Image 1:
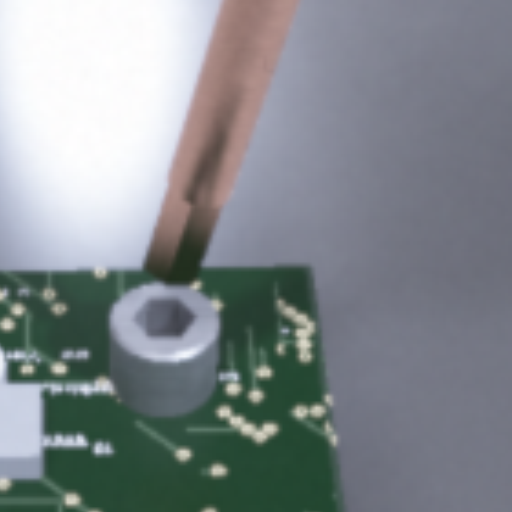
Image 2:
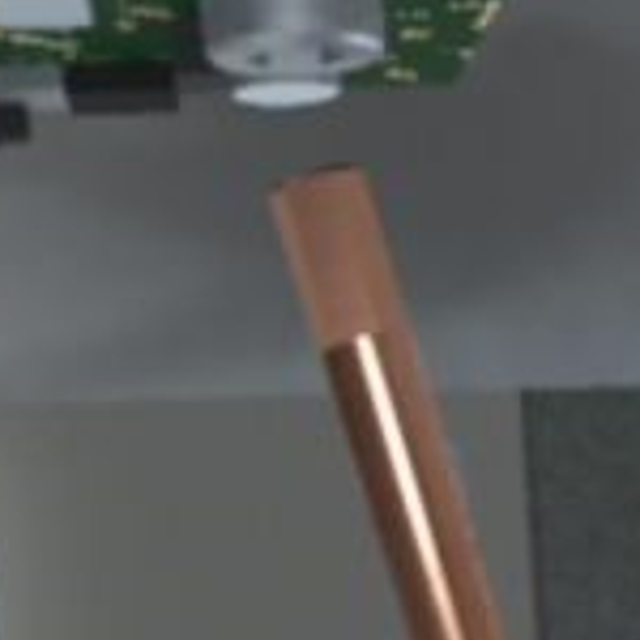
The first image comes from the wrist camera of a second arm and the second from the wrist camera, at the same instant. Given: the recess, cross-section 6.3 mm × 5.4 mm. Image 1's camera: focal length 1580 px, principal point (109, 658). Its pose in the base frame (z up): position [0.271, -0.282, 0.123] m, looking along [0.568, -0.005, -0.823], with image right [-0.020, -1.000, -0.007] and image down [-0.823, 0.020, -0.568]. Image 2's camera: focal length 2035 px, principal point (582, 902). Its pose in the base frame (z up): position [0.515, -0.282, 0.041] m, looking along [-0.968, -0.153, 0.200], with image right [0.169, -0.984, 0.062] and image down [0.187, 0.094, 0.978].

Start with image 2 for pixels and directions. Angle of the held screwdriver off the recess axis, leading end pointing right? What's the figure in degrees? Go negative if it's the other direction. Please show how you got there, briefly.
Leading end at (313, 176)
20 mm back along its center line: (411, 497)
If it were straight, that would be at (341, 509)
The difference has a component of 71.1 px right
At about 15.91 px/mm, that's 71.1 / 15.91 = 4.5 mm
Its rear end leans asin(4.5 / 20) = 13° that way, so its leading end points left
=> -13
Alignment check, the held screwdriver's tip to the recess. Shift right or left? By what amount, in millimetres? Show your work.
Leading end at (313, 176), recess at (296, 58)
Gap along the axis ≈ 6.7 mm
Pushed straight in, it lands at (303, 60)
Its miss has a component of 7.0 px right
Scale that way ≈ 16.73 px/mm
Offset = 7.0 / 16.73 = 0.4 mm
=> left, 0.4 mm
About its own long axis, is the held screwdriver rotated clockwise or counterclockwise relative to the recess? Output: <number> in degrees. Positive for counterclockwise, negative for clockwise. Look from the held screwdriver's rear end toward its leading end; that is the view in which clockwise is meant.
14
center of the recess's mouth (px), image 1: (164, 318)
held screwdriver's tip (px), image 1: (171, 269)
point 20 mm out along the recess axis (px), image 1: (169, 145)
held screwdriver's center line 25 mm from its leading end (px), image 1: (248, 36)
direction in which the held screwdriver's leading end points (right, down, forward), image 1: [-0.22, 0.55, 0.81]
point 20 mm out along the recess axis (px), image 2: (325, 400)
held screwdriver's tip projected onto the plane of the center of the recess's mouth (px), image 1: (169, 322)
